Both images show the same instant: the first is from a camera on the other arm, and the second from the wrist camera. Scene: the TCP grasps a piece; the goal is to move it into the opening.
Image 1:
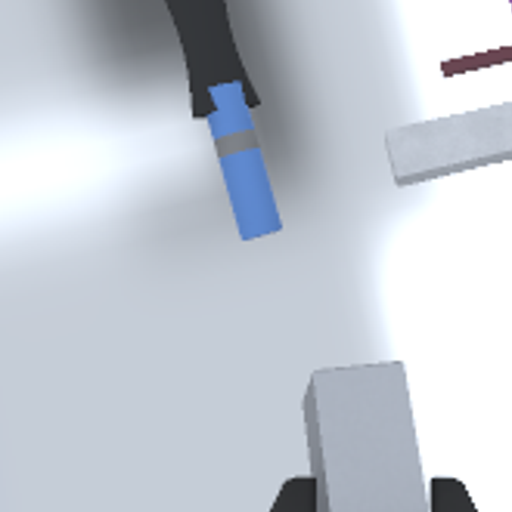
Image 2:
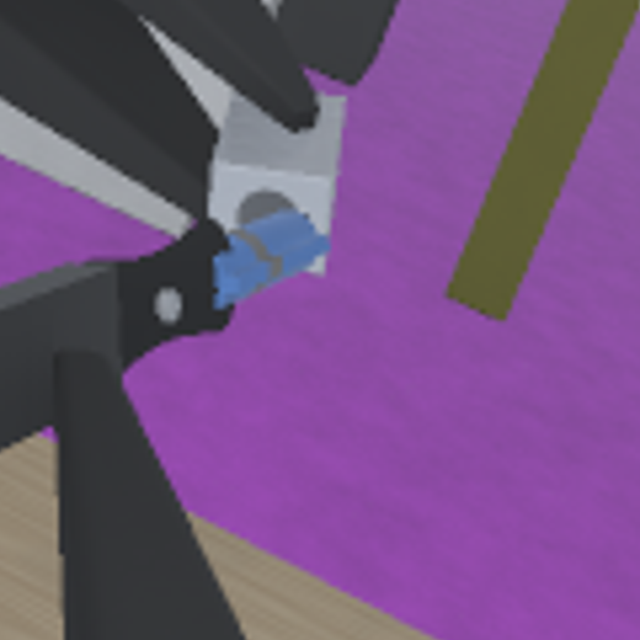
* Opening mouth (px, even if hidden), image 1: [351, 379]
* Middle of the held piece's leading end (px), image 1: [262, 235]
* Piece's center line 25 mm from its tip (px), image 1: [209, 46]
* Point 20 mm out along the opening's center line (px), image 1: [328, 223]
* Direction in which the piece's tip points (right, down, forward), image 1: [0.28, 0.96, -0.07]
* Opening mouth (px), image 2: [267, 219]
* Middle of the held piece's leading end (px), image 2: [292, 240]
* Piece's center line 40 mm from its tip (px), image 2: [63, 339]
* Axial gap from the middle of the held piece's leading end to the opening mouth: 21 mm
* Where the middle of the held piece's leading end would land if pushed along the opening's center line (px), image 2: [308, 149]
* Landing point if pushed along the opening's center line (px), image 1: [280, 395]
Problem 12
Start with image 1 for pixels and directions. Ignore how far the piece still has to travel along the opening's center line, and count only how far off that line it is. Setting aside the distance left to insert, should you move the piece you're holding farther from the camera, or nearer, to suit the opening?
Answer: Nearer
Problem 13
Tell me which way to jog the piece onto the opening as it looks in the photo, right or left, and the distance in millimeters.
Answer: Right, 8 millimeters
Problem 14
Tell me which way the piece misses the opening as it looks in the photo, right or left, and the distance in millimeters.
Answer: Left, 8 millimeters
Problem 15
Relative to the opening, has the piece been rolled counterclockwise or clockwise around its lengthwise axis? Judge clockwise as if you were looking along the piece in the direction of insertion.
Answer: Counterclockwise
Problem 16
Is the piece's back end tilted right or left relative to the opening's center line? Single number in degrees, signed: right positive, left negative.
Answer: -9
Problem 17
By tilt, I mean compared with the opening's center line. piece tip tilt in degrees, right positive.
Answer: 9
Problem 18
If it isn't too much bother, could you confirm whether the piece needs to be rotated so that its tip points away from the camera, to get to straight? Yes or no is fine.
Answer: No
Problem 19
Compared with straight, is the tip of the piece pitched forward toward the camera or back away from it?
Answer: The tip is pitched back away from the camera.
